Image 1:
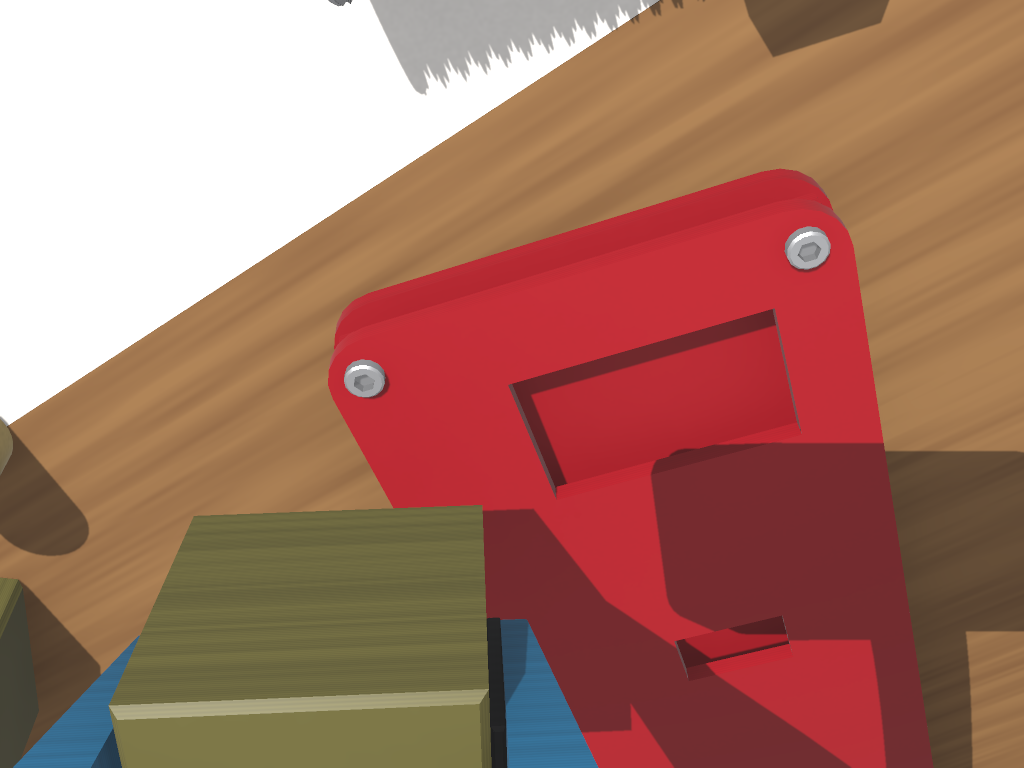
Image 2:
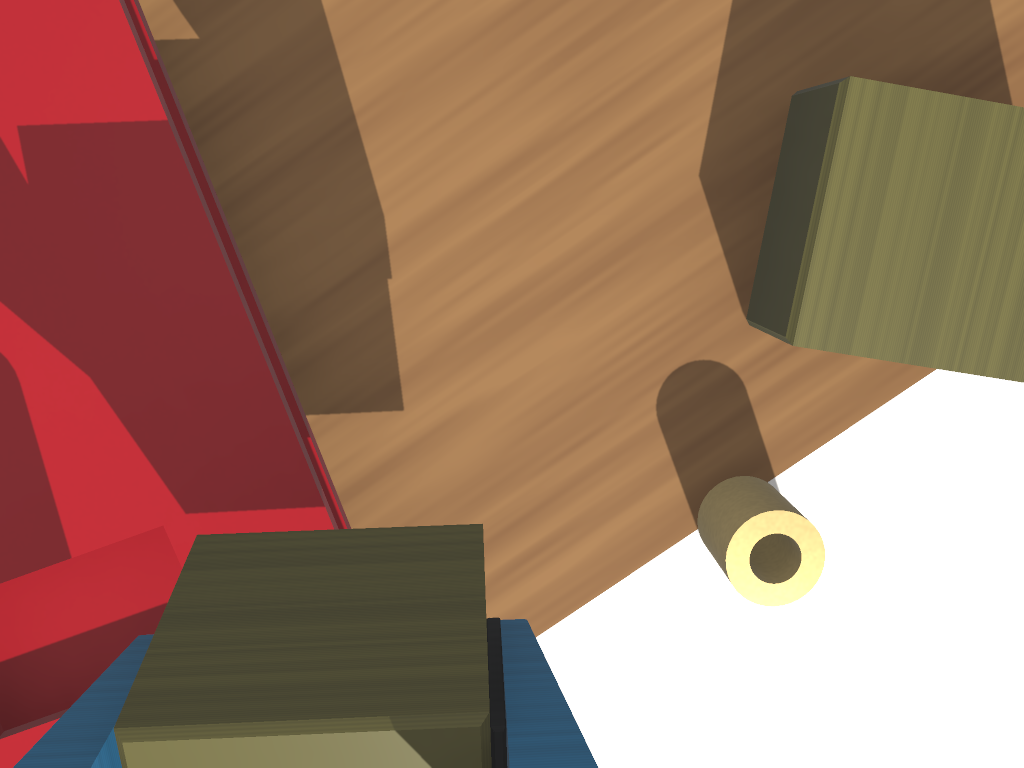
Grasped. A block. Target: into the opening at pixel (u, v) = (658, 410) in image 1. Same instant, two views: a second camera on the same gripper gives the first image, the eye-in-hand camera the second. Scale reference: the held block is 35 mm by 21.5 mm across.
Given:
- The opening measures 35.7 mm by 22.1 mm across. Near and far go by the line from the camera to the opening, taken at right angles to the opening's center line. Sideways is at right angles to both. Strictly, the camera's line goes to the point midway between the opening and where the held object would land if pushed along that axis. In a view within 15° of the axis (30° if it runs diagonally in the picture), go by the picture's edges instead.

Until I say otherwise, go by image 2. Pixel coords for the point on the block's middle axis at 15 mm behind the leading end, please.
[335, 674]
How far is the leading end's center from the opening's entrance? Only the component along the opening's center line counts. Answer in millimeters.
18.6 mm
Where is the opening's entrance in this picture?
[78, 634]
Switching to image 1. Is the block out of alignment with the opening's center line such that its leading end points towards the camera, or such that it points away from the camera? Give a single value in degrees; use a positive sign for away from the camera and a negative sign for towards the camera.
13
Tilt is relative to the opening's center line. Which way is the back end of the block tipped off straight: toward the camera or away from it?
The back end is tipped toward the camera.
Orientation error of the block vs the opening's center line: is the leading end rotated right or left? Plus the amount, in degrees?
1° left
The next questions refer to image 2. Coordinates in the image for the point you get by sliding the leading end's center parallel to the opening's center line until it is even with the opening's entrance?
[361, 548]
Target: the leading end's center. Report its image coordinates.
[348, 597]
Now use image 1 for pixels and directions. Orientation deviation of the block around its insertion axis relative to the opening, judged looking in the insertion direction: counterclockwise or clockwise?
clockwise
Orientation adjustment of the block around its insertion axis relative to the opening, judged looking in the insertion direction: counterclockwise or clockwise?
counterclockwise
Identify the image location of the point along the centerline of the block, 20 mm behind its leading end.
[328, 684]
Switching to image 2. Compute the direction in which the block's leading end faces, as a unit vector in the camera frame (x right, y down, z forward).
[-0.04, -0.40, 0.91]
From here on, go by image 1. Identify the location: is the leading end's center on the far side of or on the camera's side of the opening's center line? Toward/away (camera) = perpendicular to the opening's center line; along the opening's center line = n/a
Far side
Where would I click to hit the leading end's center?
[346, 580]
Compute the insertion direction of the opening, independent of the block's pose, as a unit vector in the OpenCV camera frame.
[-0.04, -0.60, 0.80]
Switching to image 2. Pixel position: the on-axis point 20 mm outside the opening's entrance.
[22, 700]
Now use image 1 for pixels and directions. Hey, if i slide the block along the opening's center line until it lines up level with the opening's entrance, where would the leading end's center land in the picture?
[358, 481]
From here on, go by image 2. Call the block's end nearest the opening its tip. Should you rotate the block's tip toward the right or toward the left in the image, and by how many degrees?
Toward the right, 7°
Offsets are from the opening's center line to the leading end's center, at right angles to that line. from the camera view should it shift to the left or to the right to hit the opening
to the left
